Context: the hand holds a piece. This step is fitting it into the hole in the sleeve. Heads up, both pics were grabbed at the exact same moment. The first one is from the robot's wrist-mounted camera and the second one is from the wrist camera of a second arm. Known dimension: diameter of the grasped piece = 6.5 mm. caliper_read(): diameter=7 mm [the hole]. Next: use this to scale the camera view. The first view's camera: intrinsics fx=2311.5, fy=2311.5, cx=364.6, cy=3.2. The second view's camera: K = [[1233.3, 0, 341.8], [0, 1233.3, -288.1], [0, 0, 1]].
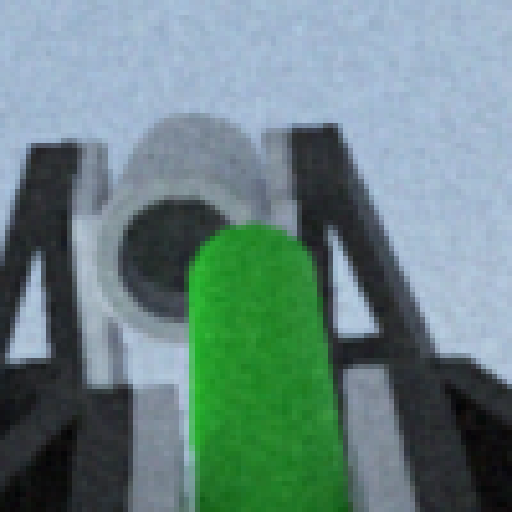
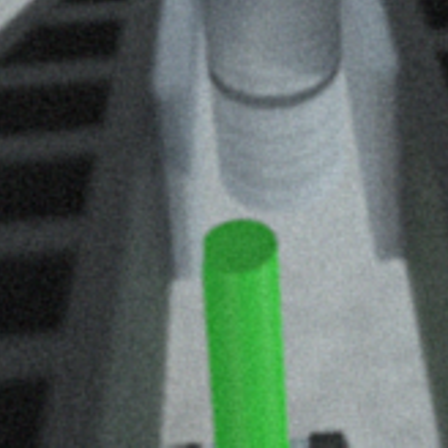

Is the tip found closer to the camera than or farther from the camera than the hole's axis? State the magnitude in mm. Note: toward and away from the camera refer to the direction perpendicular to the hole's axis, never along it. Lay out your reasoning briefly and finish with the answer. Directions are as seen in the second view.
Tip at (238, 245), hole at (281, 164)
Gap along the axis ≈ 8.6 mm
Pushed straight in, it lands at (231, 171)
Its miss has a component of 1.9 px closer to the camera
Scale that way ≈ 10.06 px/mm
Offset = 1.9 / 10.06 = 0.2 mm
So: closer, 0.2 mm

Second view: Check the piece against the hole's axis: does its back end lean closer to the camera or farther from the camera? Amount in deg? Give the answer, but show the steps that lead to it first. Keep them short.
Tip at (238, 245)
10 mm back along its center line: (245, 343)
If it were straight, that would be at (245, 323)
The difference has a component of 21.6 px closer to the camera
At about 10.69 px/mm, that's 21.6 / 10.69 = 2.0 mm
Its back end leans asin(2.0 / 10) = 12° that way, so its tip points farther from the camera
So: closer, 12°

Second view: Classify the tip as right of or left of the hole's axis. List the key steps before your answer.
Tip at (238, 245), hole at (281, 164)
Gap along the axis ≈ 8.6 mm
Pushed straight in, it lands at (231, 171)
Its miss has a component of 50.3 px left
Scale that way ≈ 12.69 px/mm
Offset = 50.3 / 12.69 = 4.0 mm
So: left
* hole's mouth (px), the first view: (179, 258)
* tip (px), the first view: (252, 282)
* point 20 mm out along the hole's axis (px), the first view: (168, 320)
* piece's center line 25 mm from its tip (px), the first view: (270, 496)
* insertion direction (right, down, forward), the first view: [-0.05, -0.03, 1.00]
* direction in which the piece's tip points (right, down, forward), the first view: [-0.08, -0.23, 0.97]
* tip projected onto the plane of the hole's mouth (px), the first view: (251, 259)
